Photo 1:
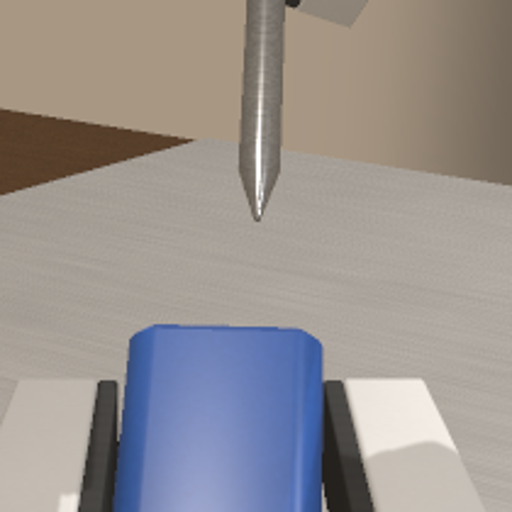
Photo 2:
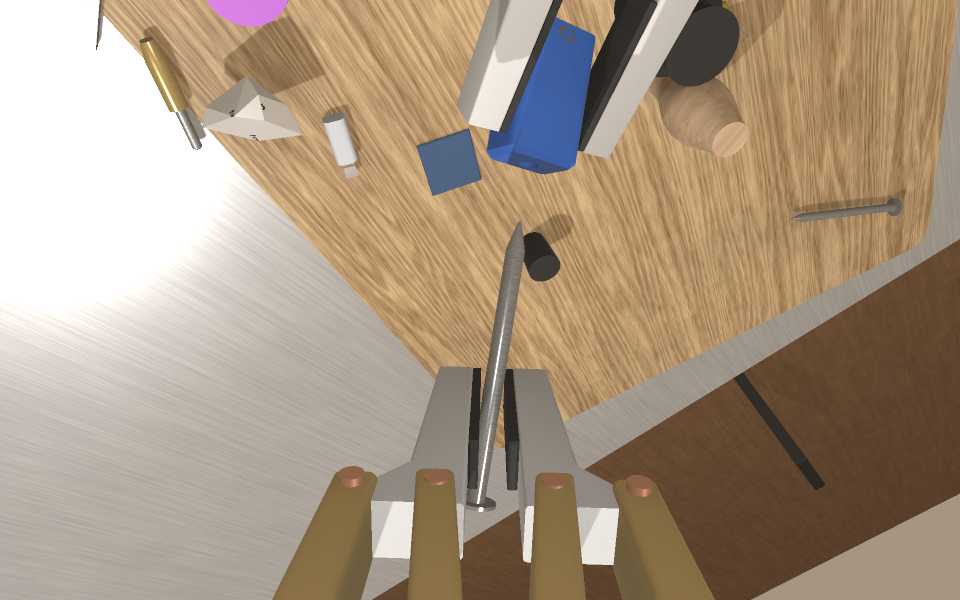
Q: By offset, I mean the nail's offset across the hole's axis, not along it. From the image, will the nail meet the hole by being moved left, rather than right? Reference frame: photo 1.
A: Yes
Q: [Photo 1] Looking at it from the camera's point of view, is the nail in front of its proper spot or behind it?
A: front
